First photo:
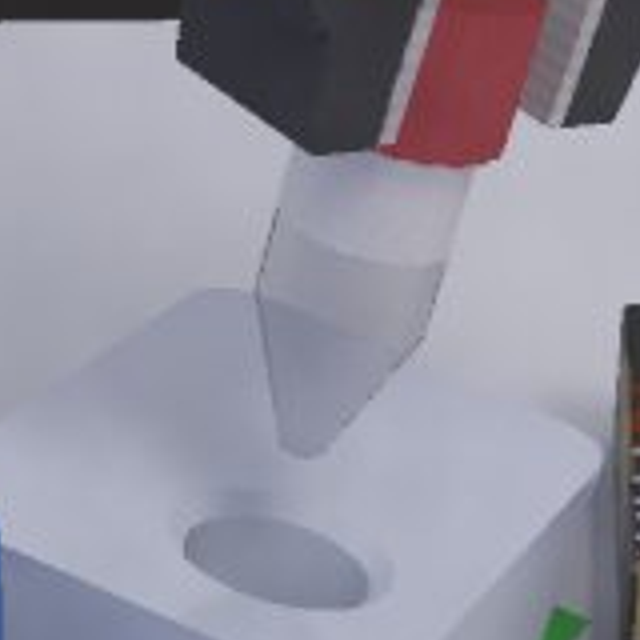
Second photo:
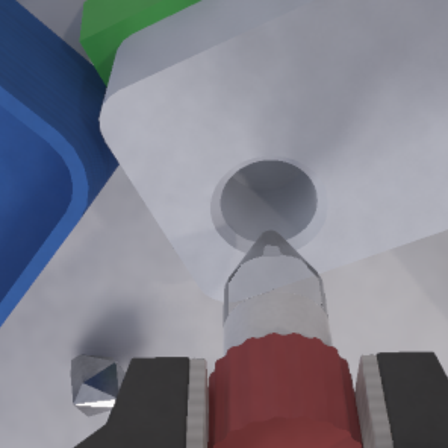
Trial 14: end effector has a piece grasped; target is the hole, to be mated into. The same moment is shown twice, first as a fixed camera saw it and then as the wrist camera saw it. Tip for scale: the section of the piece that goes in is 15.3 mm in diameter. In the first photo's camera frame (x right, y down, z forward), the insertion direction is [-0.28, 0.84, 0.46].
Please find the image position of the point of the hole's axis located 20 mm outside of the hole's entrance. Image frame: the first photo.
[338, 351]

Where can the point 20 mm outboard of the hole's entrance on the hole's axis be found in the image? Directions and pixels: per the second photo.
[274, 283]

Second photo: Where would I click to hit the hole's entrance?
[269, 209]

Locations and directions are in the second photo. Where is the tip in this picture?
[270, 239]

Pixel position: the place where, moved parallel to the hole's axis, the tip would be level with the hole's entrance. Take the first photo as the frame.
[273, 544]

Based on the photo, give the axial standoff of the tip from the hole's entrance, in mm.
9.9

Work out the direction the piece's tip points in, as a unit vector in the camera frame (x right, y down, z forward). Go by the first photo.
[-0.28, 0.84, 0.46]

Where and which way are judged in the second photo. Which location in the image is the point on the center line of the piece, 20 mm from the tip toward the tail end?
[275, 323]

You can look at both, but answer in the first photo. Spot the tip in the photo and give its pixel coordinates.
[300, 448]

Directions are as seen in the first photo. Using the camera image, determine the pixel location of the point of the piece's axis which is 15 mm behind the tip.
[344, 296]

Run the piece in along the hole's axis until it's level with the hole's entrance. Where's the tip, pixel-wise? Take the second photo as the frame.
[267, 205]

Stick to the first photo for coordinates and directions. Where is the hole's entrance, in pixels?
[281, 548]

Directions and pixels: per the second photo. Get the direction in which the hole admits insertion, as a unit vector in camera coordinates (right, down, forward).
[-0.02, -0.73, 0.68]

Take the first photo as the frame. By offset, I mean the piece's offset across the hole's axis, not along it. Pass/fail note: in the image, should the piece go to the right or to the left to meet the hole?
To the right
